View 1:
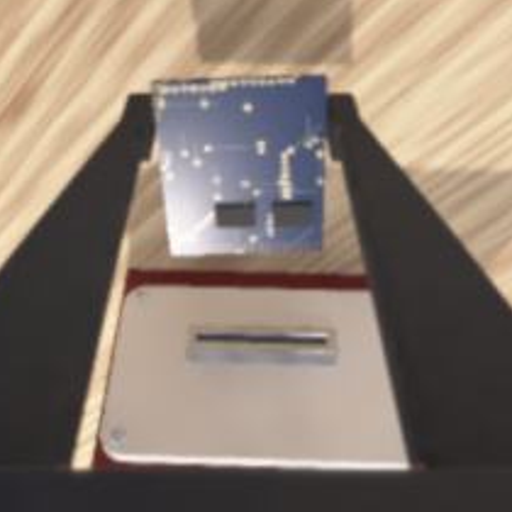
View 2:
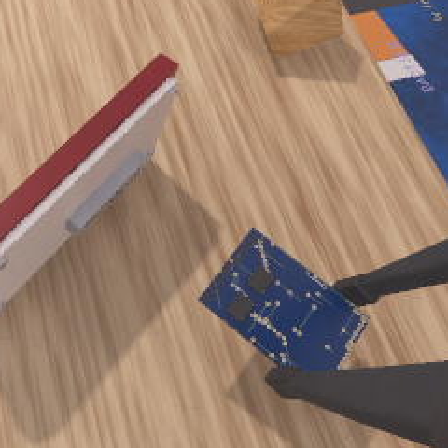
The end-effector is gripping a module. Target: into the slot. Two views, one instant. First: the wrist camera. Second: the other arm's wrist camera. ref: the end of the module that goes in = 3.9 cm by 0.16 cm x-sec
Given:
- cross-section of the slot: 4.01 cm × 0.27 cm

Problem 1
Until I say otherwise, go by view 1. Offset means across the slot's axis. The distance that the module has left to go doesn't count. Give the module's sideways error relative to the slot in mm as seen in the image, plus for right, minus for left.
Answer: -4.1 mm
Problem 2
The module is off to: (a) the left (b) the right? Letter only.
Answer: a
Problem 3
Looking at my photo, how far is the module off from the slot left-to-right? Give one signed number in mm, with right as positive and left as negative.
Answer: -4.1 mm
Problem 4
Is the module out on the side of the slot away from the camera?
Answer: No
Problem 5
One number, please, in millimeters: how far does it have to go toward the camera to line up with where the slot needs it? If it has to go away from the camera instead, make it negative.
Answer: -6.2 mm
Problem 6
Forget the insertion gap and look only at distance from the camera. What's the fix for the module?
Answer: Move it away from the camera.
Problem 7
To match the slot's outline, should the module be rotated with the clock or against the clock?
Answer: with
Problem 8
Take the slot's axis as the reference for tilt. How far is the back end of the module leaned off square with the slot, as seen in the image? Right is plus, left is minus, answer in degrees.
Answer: -2°
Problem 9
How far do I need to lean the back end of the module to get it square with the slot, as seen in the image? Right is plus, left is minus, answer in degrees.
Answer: 2°
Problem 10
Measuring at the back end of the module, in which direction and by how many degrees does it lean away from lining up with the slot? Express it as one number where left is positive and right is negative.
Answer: +2°
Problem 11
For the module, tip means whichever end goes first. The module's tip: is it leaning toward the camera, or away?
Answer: toward
